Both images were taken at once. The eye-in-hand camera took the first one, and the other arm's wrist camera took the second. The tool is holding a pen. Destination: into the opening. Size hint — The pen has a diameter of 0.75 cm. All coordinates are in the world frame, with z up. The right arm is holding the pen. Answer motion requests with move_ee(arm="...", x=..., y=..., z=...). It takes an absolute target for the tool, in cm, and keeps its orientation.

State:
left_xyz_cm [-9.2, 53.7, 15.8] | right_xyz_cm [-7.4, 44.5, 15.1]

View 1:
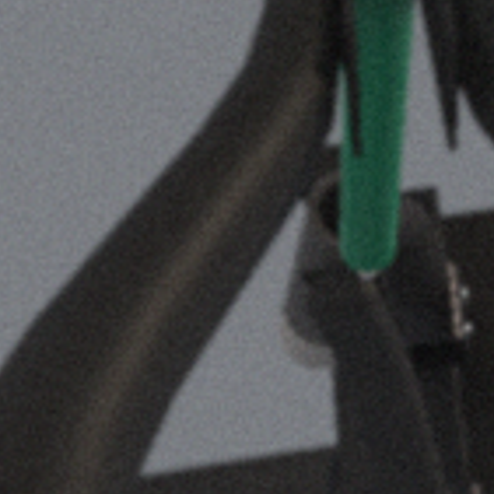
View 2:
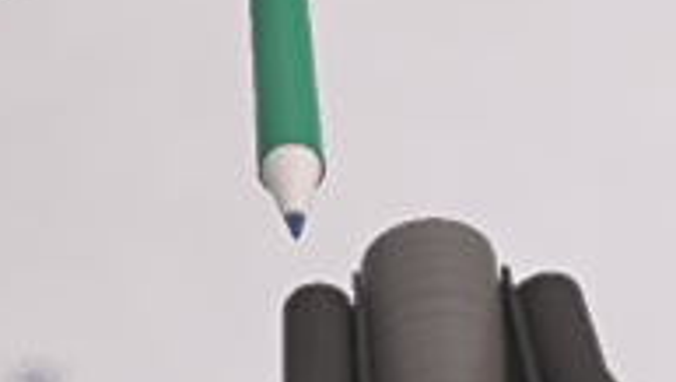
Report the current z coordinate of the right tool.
15.1 cm
